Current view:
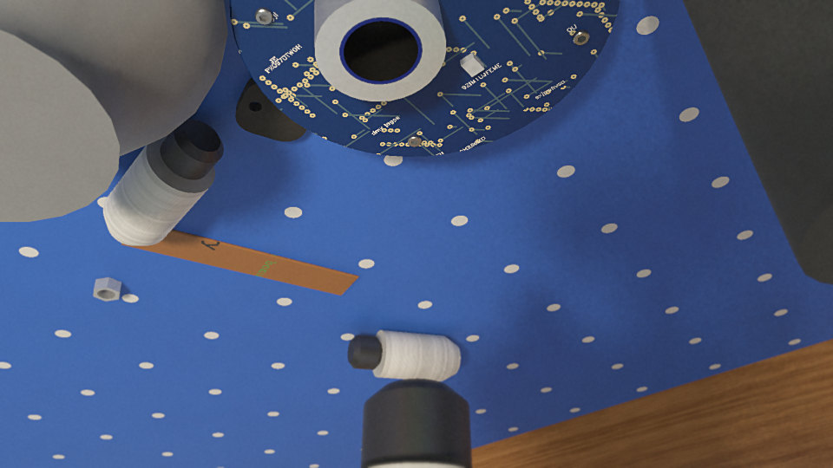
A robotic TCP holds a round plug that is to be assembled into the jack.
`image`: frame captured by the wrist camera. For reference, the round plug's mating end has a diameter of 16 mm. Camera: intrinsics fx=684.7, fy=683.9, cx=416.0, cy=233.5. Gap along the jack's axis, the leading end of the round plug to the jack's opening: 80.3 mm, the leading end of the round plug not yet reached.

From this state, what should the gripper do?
Swing the round plug's rear end 5 degrees to the right, pivoting on its tip. Then guide it straight in.
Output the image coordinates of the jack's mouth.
[381, 52]
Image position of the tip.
[416, 393]
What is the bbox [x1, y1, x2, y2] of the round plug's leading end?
[380, 378, 452, 407]
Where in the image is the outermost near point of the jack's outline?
[377, 21]
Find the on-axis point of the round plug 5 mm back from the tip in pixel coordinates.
[416, 425]
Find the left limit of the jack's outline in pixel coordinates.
[343, 55]
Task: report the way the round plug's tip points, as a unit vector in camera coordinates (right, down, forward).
[0.00, -0.81, 0.58]
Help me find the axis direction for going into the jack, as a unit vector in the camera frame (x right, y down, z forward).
[-0.10, -0.80, 0.59]
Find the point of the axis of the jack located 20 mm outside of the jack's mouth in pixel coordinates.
[387, 115]
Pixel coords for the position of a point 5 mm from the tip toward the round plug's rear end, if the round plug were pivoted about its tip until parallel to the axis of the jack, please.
[419, 425]
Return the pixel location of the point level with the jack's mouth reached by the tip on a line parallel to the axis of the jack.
[381, 53]
